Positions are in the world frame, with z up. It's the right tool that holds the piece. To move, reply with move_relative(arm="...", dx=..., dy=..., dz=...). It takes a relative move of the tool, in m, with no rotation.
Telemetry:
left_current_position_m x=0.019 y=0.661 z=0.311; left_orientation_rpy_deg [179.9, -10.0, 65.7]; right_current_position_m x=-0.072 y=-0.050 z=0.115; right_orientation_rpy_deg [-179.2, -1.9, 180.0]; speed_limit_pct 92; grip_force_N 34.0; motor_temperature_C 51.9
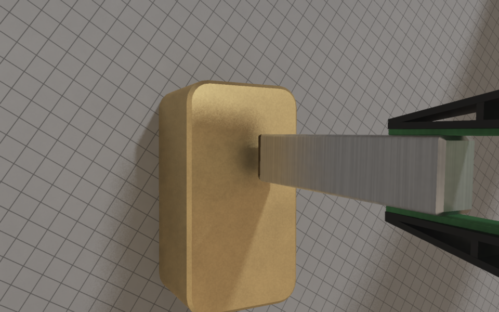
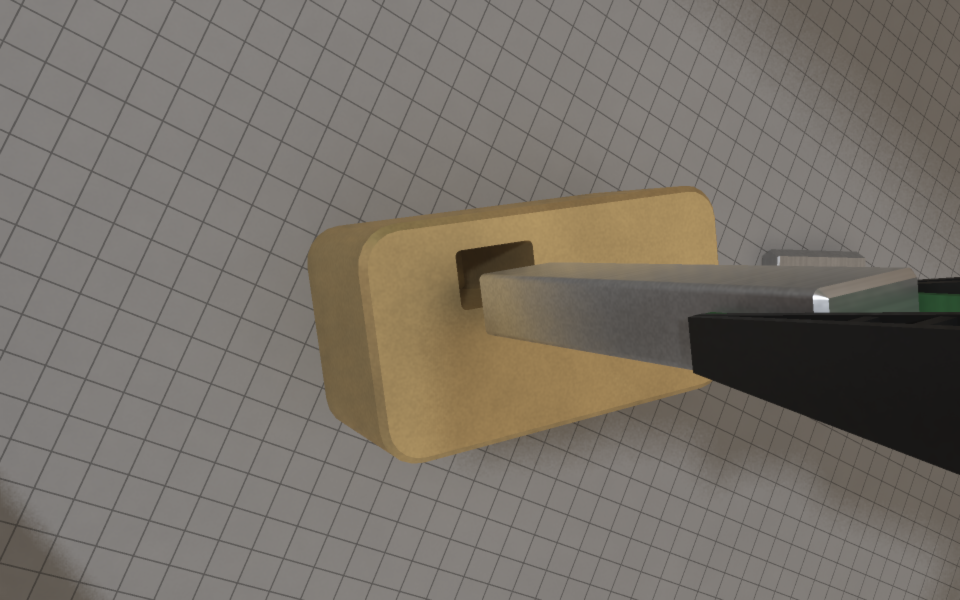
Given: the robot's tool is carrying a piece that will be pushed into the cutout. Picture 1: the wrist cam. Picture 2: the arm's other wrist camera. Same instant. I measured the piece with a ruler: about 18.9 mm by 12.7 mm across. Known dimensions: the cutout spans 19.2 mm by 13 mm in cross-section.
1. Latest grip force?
34.0 N
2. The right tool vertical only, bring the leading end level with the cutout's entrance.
move_relative(arm="right", dx=0.000, dy=0.000, dz=-0.008)
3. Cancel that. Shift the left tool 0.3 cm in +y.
move_relative(arm="left", dx=0.000, dy=0.003, dz=0.000)
